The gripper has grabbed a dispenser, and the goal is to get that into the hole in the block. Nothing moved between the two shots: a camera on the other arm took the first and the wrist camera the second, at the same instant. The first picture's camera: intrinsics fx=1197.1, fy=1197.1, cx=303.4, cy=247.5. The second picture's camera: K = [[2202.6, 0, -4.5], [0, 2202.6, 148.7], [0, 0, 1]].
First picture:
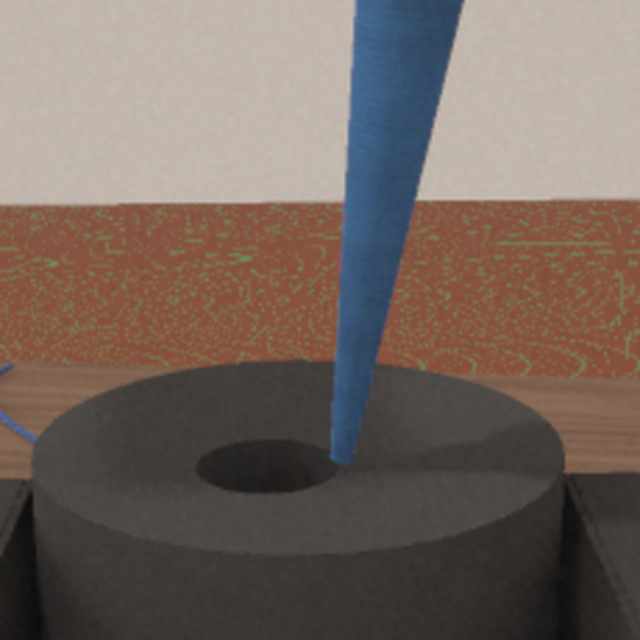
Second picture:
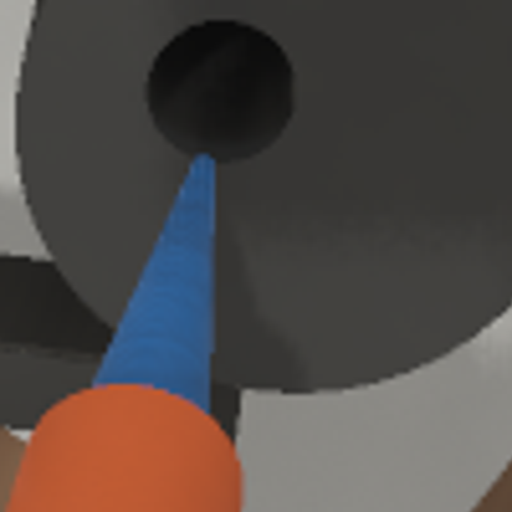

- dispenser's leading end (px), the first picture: (341, 458)
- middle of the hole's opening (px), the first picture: (268, 465)
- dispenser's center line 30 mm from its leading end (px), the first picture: (393, 103)
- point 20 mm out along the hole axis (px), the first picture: (264, 231)
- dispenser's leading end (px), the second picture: (203, 166)
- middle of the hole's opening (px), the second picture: (221, 92)
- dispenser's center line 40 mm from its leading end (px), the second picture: (146, 420)
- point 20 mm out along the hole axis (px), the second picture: (228, 168)
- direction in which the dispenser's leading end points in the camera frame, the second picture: [0.18, -0.41, 0.89]
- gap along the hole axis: 0.9 mm
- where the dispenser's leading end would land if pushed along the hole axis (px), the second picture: (203, 162)
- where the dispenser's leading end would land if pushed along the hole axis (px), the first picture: (341, 467)
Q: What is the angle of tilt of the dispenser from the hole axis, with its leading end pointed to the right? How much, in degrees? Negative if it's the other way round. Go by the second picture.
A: +7
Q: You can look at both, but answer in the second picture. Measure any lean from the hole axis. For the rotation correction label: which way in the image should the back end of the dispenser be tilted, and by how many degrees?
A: Right, 7°
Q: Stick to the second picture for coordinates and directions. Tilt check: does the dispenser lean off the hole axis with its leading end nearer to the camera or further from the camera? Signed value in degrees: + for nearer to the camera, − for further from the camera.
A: +6
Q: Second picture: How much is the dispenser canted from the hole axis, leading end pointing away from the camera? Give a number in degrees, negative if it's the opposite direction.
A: -6
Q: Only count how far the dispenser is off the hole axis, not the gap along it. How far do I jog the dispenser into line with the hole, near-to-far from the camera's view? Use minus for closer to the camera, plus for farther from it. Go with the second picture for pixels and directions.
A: -5.9 mm
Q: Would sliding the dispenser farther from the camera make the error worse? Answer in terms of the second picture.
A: Yes
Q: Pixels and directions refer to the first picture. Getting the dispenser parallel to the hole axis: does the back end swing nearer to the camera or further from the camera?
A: further
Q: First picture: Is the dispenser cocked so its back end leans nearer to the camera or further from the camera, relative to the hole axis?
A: nearer
